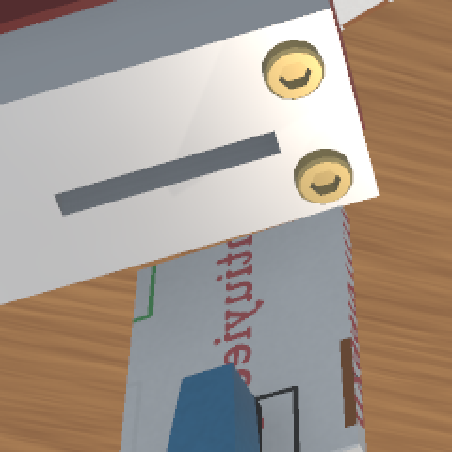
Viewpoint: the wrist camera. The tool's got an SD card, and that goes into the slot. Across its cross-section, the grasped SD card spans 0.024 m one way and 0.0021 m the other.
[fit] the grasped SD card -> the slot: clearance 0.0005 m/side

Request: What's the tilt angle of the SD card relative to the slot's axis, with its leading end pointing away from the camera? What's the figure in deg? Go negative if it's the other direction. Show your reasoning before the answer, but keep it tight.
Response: If it were straight, the SD card would be seen about 40° from end-on
It's seen about 43° from end-on
Its tail end leans 43 - 40 = 3° farther from the camera, so its leading end points closer to the camera
So: -3
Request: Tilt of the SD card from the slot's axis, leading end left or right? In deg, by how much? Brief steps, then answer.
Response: Leading end at (241, 243)
10 mm back along its center line: (240, 310)
If it were straight, that would be at (255, 306)
The difference has a component of 15.0 px left
At about 9.76 px/mm, that's 15.0 / 9.76 = 1.5 mm
Its tail end leans asin(1.5 / 10) = 9° that way, so its leading end points right
So: right, 9°
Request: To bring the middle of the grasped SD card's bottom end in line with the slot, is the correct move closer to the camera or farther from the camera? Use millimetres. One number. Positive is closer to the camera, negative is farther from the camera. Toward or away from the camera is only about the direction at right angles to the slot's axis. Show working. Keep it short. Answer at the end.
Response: Leading end at (241, 243), slot at (167, 173)
Gap along the axis ≈ 6.3 mm
Pushed straight in, it lands at (234, 208)
Its miss has a component of 46.0 px farther from the camera
Scale that way ≈ 7.15 px/mm
Offset = 46.0 / 7.15 = 6.4 mm
So: 6.4
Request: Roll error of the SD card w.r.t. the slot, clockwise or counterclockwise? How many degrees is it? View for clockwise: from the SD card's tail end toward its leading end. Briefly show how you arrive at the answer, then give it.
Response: Across its leading end, its midline runs from (142, 275) to (345, 211)
Matched to the slot, that would run from (135, 262) to (350, 224)
So it's rolled about 10° counterclockwise
So: counterclockwise, 10°
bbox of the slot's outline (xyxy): [53, 130, 281, 216]
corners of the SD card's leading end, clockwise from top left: (138, 269), (341, 204), (348, 217), (146, 282)
